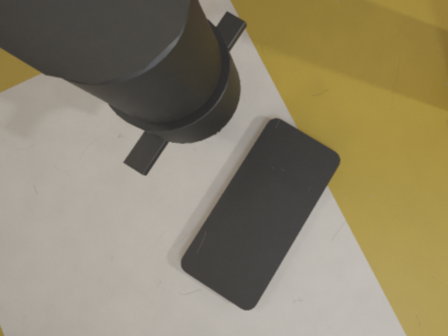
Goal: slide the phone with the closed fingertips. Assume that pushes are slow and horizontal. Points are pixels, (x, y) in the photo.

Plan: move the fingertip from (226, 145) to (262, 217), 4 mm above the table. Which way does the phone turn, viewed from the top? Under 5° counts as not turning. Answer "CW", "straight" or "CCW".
straight
